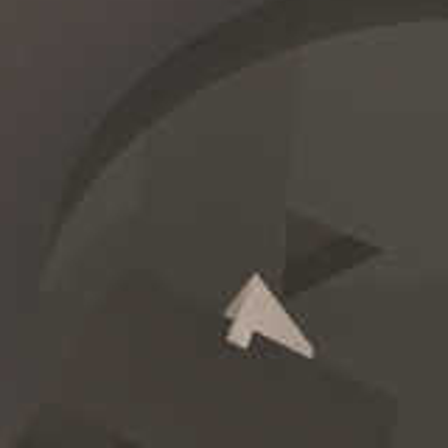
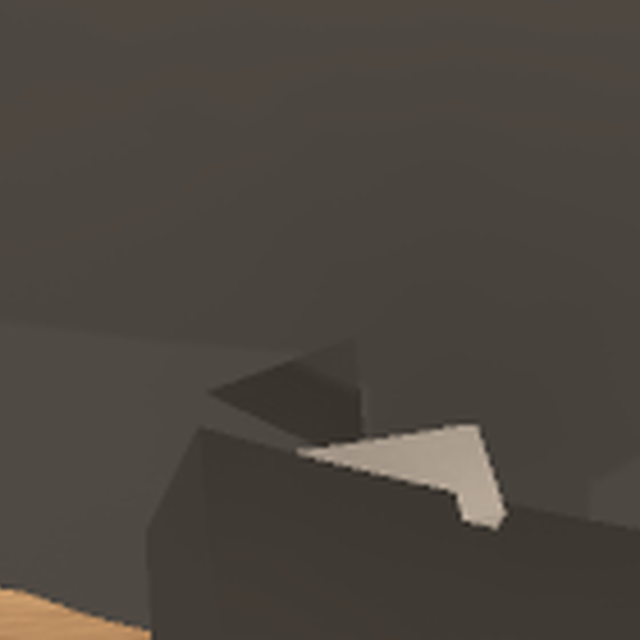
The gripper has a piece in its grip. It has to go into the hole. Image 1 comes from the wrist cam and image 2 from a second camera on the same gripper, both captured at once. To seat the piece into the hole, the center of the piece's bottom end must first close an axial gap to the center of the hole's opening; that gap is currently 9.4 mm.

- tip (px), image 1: x=257, y=319
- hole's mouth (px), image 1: x=318, y=255
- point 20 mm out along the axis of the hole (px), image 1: x=341, y=364
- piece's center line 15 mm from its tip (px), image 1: x=221, y=415
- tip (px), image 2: x=391, y=474
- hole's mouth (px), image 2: x=308, y=401
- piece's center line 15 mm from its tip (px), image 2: x=427, y=621
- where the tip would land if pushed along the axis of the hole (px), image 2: x=409, y=388
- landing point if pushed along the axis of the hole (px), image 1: x=252, y=271

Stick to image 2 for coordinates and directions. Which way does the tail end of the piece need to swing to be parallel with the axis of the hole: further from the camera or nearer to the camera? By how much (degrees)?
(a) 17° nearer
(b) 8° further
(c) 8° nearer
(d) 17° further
b

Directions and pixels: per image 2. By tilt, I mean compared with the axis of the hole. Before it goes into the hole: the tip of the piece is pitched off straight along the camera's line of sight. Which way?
Away from the lens

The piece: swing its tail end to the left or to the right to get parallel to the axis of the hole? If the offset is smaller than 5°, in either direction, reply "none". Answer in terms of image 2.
left

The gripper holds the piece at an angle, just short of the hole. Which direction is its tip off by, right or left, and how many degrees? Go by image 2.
Left, 15 degrees

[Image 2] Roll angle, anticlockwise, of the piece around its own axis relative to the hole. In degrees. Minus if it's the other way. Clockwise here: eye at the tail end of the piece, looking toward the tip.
-26

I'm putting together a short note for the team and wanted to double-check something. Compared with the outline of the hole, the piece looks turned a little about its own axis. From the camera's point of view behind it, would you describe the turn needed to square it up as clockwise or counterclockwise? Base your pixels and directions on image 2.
Counterclockwise

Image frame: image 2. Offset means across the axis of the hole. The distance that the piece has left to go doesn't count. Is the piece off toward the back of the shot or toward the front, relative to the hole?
Toward the front

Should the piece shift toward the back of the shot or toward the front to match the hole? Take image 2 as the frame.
Toward the back
